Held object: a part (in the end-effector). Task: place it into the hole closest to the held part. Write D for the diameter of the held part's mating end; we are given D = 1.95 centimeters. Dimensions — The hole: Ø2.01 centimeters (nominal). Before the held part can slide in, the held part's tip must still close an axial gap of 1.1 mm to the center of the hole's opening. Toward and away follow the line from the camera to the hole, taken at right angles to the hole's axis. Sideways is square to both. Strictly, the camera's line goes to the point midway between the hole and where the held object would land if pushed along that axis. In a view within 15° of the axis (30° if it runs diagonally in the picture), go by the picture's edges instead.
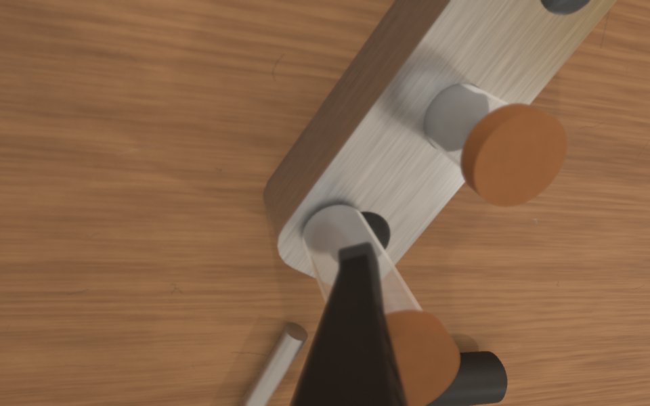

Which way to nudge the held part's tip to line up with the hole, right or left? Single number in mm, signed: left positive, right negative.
-5.6

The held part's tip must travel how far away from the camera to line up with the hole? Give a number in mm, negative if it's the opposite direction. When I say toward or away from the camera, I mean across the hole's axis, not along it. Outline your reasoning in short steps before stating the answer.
Tip at (334, 232), hole at (359, 240)
Gap along the axis ≈ 1.1 mm
Pushed straight in, it lands at (333, 230)
Its miss has a component of 21.0 px closer to the camera
Scale that way ≈ 2.66 px/mm
Offset = 21.0 / 2.66 = 7.9 mm
So: 7.9

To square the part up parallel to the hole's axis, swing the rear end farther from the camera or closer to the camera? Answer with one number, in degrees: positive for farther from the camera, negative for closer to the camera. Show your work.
Tip at (334, 232)
50 mm back along its center line: (398, 360)
If it were straight, that would be at (398, 359)
The difference has a component of 0.7 px farther from the camera
At about 3.16 px/mm, that's 0.7 / 3.16 = 0.2 mm
Its rear end leans asin(0.2 / 50) = 0° that way
So: 0
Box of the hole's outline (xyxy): [327, 211, 390, 267]
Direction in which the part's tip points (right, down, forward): [-0.25, -0.48, 0.84]
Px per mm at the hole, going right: 3.3
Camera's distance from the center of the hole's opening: 14.7 cm
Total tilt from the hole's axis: 0°
